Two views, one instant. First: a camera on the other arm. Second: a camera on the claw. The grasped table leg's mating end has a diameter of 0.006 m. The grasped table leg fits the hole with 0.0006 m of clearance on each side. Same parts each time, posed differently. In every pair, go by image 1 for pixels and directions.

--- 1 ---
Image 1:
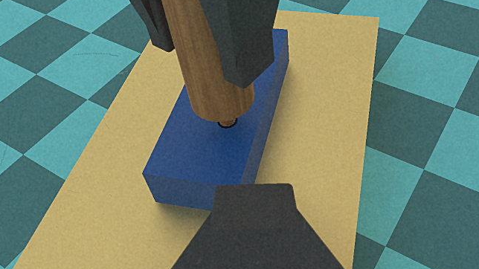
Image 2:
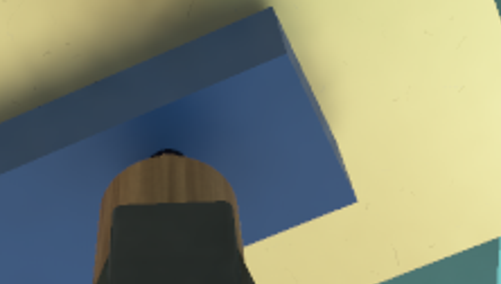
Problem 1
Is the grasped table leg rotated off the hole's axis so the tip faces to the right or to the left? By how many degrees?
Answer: 0°

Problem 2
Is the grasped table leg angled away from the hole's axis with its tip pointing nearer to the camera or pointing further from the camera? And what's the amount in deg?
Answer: 0°
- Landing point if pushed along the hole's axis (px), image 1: (227, 120)

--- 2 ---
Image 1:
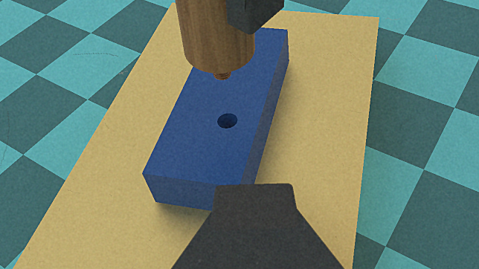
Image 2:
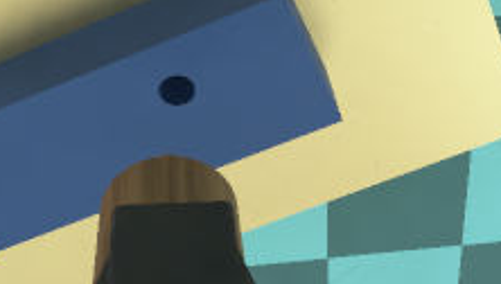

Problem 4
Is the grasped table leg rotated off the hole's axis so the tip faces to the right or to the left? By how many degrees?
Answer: Left, 4°

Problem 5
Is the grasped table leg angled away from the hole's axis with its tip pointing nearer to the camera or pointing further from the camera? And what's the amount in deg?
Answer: Further, 4°
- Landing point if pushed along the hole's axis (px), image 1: (230, 117)

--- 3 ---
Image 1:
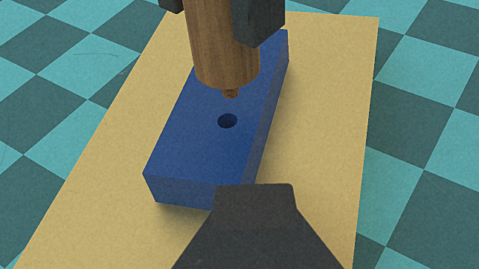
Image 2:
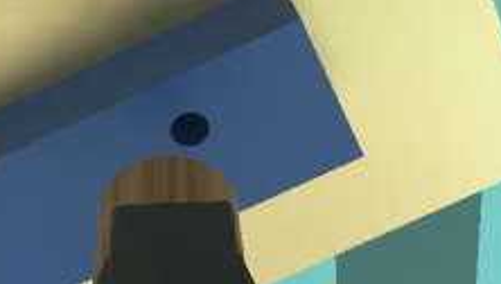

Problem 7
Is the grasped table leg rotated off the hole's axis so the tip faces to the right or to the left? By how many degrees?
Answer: Left, 3°

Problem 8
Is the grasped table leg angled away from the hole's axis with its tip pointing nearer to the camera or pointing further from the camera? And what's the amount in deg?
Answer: Nearer, 2°
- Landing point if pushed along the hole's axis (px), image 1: (234, 111)

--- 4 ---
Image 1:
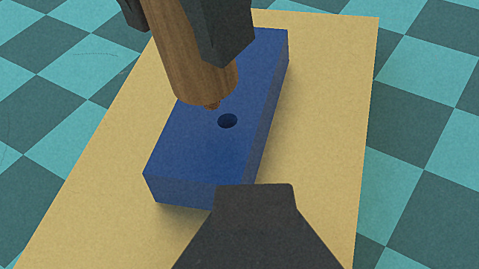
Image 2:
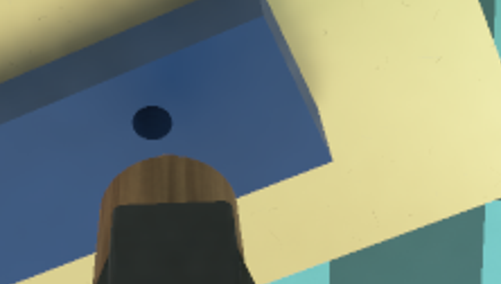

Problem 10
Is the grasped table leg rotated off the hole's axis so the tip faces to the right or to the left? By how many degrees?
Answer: Right, 2°

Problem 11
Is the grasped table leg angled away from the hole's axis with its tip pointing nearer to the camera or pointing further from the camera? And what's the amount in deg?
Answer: Further, 1°
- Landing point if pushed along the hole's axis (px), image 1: (216, 123)

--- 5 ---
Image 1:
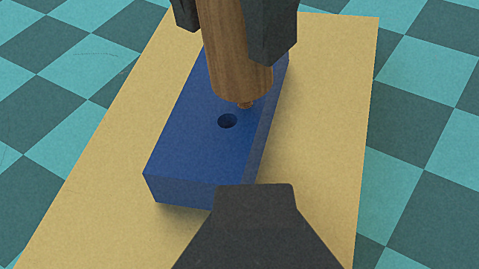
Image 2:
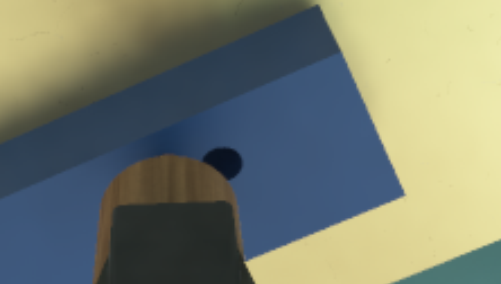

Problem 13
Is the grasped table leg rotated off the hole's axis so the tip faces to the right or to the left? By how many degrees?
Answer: Left, 2°

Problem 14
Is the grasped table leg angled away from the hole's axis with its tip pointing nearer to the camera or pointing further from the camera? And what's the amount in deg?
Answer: Nearer, 1°
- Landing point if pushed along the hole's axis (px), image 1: (245, 105)

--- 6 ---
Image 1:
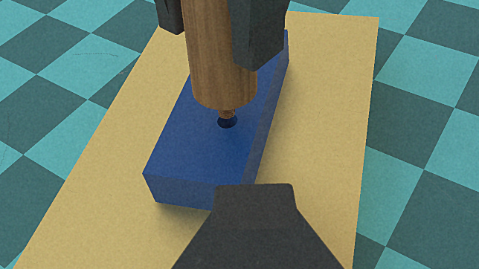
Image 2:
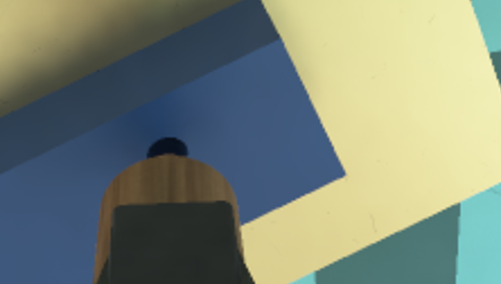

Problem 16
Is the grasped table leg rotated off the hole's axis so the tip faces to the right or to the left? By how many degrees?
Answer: Left, 6°

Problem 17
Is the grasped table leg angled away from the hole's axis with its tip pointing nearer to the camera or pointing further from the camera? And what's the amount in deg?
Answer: Nearer, 3°
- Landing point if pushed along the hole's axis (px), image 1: (228, 120)
